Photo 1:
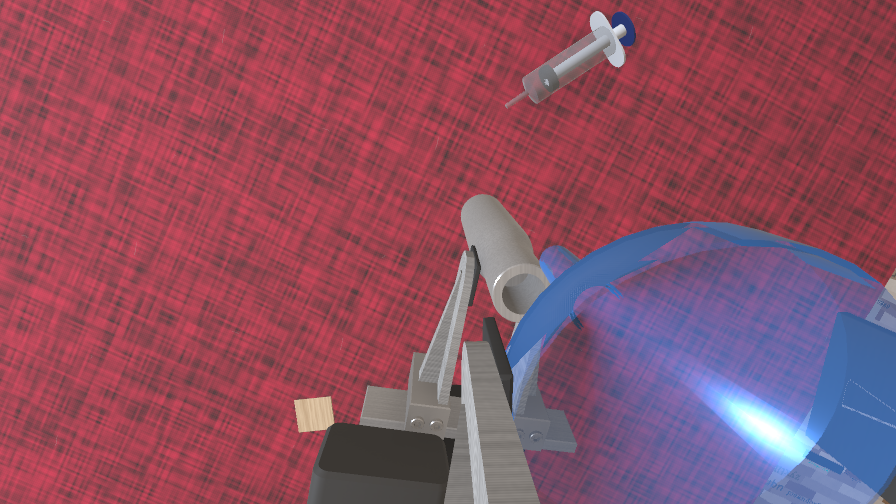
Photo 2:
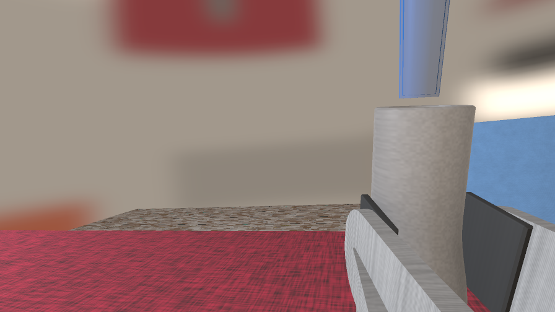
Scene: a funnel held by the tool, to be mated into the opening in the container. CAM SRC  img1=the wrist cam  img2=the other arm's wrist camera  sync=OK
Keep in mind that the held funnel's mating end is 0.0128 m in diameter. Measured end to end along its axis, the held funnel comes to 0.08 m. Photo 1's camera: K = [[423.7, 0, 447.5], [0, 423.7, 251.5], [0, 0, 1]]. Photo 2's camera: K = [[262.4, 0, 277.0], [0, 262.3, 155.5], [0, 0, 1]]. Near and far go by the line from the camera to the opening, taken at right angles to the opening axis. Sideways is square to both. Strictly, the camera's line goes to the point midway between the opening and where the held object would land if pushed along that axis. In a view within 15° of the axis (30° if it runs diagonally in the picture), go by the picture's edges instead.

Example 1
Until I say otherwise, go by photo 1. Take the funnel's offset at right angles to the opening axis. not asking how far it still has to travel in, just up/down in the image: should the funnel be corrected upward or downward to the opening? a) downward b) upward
a

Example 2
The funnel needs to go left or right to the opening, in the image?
Left

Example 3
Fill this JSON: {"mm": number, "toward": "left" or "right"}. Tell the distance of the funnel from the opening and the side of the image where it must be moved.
{"mm": 9.0, "toward": "left"}
